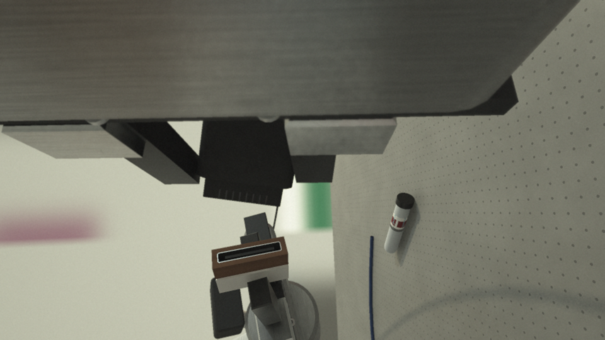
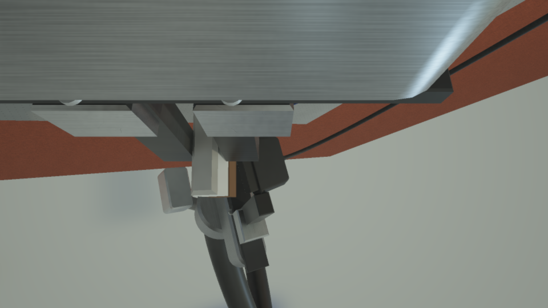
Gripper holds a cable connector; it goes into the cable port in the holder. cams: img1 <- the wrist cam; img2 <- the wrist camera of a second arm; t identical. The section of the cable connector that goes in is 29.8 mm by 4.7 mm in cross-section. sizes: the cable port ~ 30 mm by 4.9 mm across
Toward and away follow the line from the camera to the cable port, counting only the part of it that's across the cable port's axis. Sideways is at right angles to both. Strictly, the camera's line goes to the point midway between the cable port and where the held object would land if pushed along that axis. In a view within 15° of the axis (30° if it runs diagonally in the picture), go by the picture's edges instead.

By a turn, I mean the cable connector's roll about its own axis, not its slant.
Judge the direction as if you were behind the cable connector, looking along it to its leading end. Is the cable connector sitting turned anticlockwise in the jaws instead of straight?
Yes
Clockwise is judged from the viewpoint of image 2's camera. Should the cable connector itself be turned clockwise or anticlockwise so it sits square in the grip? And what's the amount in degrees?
10° anticlockwise
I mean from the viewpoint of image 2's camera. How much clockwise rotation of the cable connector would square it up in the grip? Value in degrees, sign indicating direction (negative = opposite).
-10
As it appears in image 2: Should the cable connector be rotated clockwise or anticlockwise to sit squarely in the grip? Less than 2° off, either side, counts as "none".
Anticlockwise
